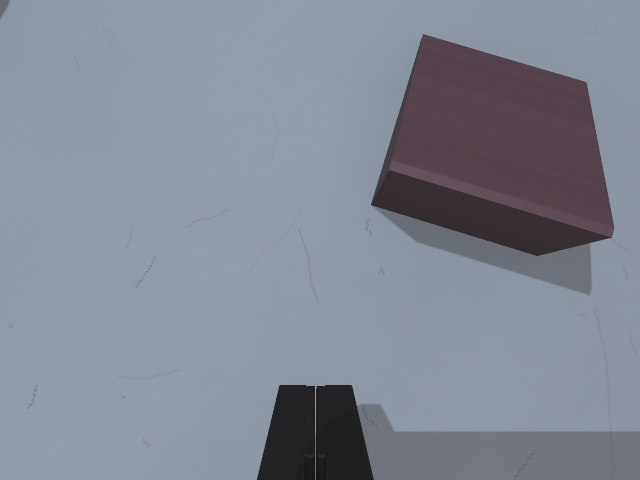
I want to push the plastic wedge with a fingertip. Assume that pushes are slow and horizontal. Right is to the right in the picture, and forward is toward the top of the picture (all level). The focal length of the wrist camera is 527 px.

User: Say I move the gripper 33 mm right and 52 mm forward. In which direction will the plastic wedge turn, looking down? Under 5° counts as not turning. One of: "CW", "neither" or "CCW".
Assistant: neither

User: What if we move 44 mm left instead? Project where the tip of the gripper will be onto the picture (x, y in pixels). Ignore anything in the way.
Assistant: [98, 434]

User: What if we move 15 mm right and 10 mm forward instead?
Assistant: [386, 381]
